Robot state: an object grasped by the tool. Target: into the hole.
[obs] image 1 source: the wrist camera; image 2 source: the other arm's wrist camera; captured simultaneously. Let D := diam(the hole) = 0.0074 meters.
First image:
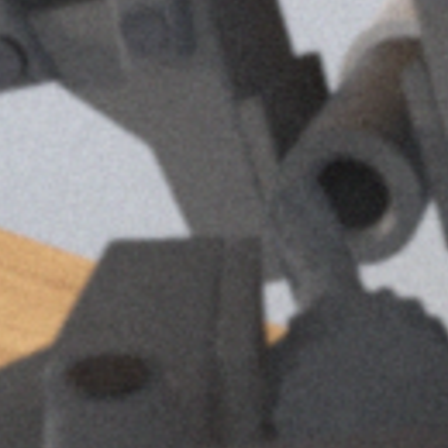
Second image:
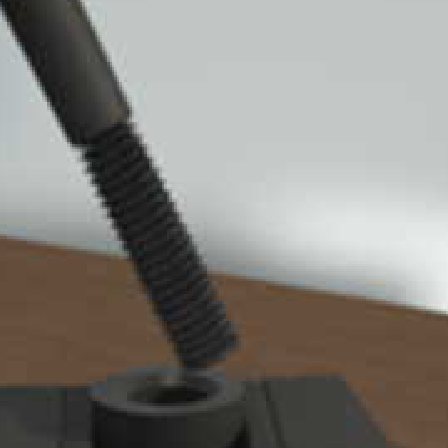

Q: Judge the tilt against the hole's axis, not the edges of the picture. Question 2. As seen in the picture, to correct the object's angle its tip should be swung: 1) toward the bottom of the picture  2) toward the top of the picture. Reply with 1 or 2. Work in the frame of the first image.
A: 2
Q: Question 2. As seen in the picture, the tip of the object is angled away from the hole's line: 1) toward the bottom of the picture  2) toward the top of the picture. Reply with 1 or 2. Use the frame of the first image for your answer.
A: 1
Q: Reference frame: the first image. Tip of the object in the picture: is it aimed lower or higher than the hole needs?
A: lower
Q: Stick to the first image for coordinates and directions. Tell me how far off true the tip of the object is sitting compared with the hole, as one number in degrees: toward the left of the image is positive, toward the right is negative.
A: 24.4°
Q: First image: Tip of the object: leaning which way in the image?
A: Left
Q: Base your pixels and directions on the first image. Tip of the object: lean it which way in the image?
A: Right
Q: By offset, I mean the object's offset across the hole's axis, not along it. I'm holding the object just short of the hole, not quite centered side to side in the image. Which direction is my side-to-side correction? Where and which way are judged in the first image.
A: Rightward.
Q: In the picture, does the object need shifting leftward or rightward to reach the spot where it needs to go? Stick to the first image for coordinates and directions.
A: It needs shifting rightward.
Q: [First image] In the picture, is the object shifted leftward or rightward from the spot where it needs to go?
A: It's shifted leftward.
